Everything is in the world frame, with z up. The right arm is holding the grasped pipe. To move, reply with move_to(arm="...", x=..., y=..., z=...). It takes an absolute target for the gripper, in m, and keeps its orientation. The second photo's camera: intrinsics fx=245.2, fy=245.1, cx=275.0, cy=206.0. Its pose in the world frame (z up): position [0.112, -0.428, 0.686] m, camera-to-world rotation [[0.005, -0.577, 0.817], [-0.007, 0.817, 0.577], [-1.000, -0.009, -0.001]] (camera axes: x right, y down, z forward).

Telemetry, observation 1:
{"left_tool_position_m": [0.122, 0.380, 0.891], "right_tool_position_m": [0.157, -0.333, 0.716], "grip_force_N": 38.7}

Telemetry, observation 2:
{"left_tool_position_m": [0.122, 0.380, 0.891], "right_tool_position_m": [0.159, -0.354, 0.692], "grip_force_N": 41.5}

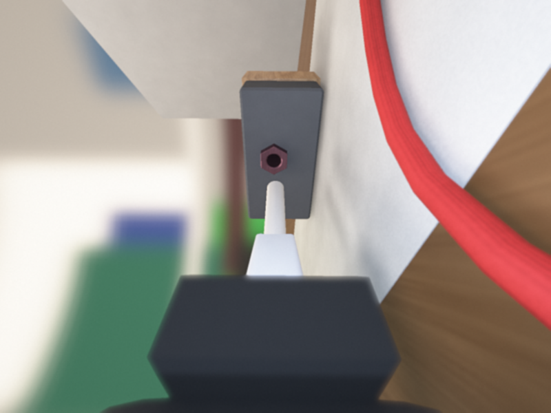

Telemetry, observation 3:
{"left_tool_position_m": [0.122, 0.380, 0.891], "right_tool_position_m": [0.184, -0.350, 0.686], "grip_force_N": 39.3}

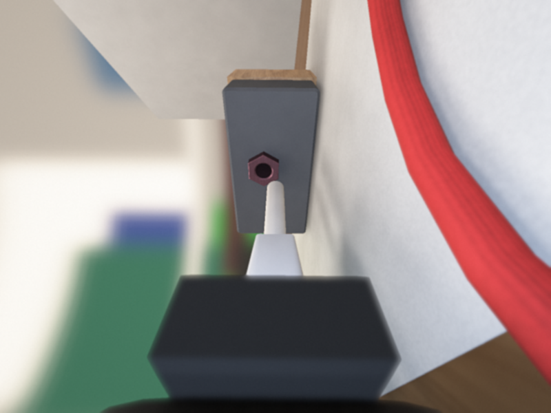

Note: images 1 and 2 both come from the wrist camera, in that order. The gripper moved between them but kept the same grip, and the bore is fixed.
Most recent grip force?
39.3 N
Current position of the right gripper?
[0.184, -0.350, 0.686]
